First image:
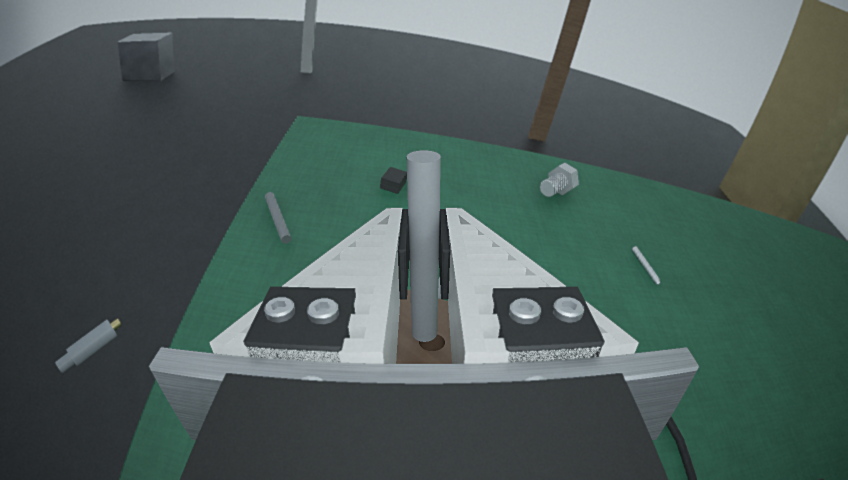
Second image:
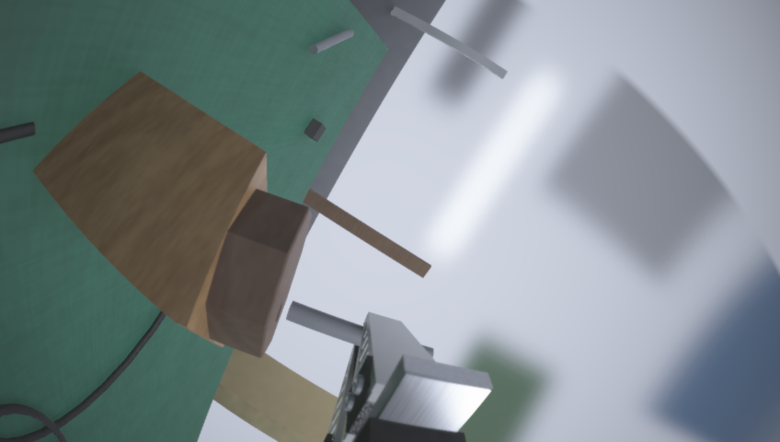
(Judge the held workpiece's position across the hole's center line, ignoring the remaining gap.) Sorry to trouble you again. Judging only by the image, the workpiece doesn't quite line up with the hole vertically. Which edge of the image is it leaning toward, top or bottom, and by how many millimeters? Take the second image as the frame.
Top, 3 mm
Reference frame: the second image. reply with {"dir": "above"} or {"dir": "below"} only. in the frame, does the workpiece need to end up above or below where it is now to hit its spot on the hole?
{"dir": "below"}
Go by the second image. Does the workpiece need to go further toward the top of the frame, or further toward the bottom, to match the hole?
Further toward the bottom
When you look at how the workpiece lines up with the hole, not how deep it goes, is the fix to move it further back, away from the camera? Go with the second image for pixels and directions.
Yes
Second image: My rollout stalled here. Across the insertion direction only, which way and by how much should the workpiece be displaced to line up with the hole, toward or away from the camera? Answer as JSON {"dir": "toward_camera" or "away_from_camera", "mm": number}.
{"dir": "away_from_camera", "mm": 1}
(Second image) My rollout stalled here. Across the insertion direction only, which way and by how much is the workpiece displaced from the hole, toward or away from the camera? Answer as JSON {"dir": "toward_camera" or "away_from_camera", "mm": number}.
{"dir": "toward_camera", "mm": 1}
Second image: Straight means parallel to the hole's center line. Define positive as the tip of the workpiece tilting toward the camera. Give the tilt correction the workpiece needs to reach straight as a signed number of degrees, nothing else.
3
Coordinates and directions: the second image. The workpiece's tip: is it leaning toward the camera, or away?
away
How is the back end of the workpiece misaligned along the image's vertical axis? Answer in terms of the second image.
Tilted down
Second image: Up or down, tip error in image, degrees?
Up 2°
